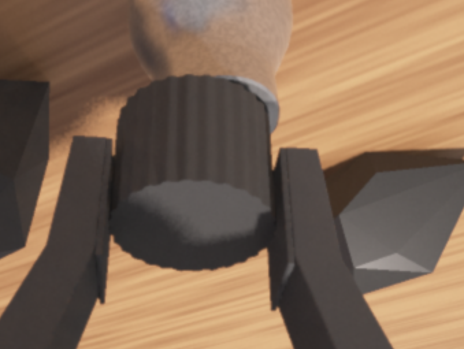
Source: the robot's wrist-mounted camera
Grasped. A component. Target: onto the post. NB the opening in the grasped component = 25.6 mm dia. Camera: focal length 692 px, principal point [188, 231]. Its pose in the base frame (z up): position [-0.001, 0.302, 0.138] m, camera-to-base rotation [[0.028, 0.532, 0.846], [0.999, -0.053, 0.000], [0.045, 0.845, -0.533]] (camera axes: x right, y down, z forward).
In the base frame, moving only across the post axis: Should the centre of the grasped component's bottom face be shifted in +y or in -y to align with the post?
+y
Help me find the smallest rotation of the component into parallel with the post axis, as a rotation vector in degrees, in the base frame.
[-3, 1, 0]
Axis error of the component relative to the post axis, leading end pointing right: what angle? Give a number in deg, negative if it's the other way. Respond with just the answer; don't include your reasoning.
3.3
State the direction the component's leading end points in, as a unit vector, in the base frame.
[0.01, 0.06, -1.00]
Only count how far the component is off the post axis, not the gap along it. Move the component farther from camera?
Yes
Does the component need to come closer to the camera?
No.
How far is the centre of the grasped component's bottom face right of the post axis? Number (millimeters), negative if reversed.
-5
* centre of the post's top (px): [218, 121]
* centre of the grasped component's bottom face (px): [193, 129]
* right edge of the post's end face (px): [277, 116]
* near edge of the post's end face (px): [216, 79]
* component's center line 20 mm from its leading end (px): [192, 213]
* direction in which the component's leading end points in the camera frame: [0.01, -0.84, 0.54]
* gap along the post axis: 2 mm
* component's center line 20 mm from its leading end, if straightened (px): [198, 214]
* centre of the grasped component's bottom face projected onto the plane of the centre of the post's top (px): [192, 120]
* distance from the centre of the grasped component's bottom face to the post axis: 5 mm
